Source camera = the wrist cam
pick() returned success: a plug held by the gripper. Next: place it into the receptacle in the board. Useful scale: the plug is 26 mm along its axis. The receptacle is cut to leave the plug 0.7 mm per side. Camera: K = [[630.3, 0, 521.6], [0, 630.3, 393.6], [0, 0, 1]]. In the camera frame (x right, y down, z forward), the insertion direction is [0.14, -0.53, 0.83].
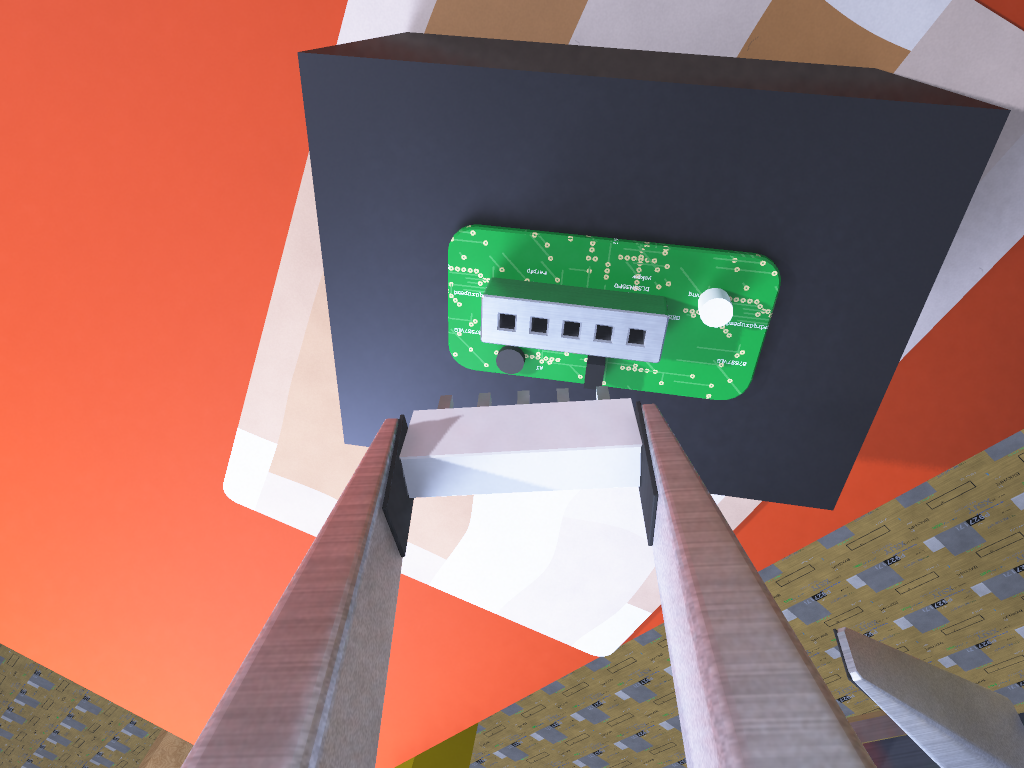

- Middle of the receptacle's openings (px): (571, 329)
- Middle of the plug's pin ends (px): (523, 395)
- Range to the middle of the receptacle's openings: 15.6 cm
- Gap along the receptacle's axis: 30.5 mm
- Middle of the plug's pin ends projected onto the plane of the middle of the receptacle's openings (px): (541, 329)
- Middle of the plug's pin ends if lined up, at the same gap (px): (560, 396)
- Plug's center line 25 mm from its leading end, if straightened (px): (504, 472)
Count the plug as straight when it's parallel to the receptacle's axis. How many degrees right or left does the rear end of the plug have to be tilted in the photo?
7° left.
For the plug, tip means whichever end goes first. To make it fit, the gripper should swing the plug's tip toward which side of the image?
Right
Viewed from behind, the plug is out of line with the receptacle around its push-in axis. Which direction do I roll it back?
Clockwise
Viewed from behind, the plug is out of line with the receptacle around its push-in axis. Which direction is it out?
Counterclockwise
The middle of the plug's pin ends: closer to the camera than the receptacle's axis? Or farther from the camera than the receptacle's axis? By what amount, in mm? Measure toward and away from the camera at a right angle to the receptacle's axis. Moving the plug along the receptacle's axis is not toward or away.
Farther, 1.6 mm
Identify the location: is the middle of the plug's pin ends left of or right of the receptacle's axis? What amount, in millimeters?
Left, 7.3 mm
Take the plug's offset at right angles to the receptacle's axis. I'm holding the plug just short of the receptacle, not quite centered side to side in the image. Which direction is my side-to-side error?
Leftward.
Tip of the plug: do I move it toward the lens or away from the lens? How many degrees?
Toward the lens, 3°
